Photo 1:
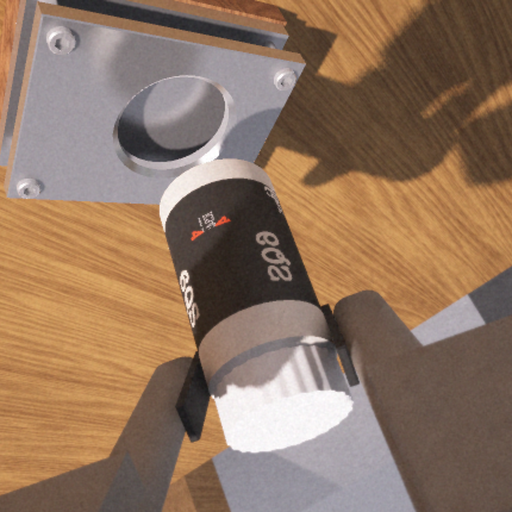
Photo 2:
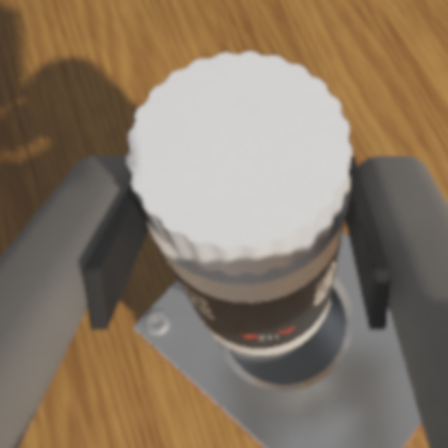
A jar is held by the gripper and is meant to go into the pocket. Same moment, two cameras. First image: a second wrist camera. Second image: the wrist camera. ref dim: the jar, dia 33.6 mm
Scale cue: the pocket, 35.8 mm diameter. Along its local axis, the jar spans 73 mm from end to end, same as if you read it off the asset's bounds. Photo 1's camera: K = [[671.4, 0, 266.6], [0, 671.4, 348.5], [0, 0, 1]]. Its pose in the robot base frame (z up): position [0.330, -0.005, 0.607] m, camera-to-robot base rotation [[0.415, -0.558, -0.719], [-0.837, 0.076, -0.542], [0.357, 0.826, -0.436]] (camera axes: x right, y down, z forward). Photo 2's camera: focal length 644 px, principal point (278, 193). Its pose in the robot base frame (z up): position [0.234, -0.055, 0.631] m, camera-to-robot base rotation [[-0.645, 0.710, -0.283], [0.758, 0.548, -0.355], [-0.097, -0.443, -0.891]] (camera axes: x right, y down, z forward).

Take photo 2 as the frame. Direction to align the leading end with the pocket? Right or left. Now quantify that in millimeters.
2.4 mm right
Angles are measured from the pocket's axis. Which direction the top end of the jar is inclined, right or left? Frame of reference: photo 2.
It is inclined to the right.
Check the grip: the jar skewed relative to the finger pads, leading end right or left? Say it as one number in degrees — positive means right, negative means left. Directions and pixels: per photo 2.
1
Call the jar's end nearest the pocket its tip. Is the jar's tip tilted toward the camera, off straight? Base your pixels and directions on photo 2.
No.
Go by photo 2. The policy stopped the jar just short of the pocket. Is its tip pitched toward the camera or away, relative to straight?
Its tip is pitched away from the camera.
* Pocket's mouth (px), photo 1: (176, 130)
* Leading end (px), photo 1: (215, 197)
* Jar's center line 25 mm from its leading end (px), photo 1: (237, 265)
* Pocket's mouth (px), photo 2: (284, 320)
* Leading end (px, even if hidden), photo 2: (262, 287)
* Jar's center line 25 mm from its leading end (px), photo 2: (257, 254)
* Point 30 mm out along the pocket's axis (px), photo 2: (273, 287)
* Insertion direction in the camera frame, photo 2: [0.10, 0.44, 0.89]
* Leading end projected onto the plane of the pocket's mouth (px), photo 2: (275, 320)
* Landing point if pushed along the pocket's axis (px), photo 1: (183, 127)
